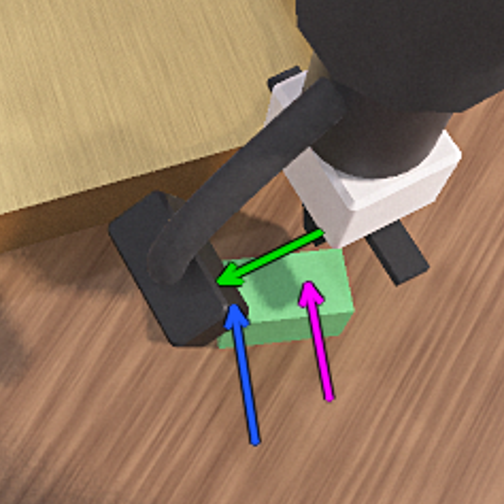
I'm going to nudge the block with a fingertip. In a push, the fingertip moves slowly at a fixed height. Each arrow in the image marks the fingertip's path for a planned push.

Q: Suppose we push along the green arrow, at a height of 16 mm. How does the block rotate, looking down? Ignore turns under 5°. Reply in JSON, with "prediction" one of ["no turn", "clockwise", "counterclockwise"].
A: {"prediction": "counterclockwise"}
